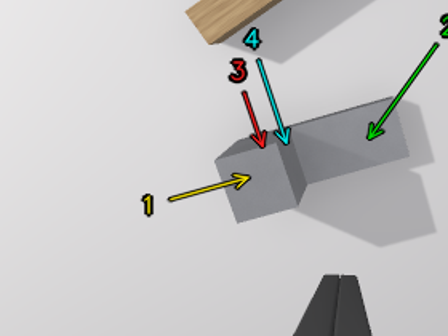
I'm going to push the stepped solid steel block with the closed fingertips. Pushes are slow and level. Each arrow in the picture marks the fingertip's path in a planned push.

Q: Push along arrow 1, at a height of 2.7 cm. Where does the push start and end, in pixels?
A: From (170, 199) to (247, 177)

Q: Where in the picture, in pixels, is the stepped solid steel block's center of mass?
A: (289, 162)

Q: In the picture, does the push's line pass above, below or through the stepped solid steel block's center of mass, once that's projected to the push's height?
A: Through it

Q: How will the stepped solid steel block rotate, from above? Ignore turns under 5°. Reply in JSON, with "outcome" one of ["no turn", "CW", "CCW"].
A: {"outcome": "no turn"}
